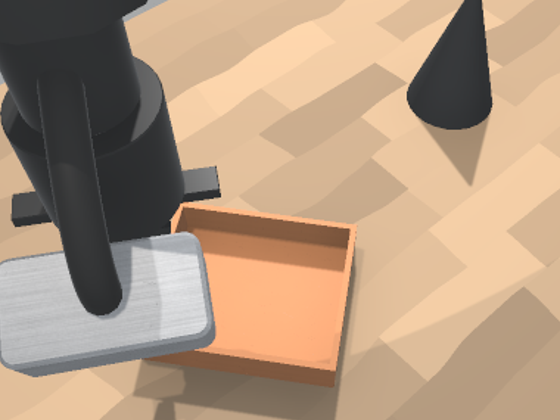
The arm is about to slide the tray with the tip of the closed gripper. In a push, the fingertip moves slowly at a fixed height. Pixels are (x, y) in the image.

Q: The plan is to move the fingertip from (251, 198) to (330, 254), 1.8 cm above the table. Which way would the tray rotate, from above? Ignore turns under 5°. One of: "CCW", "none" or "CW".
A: CW
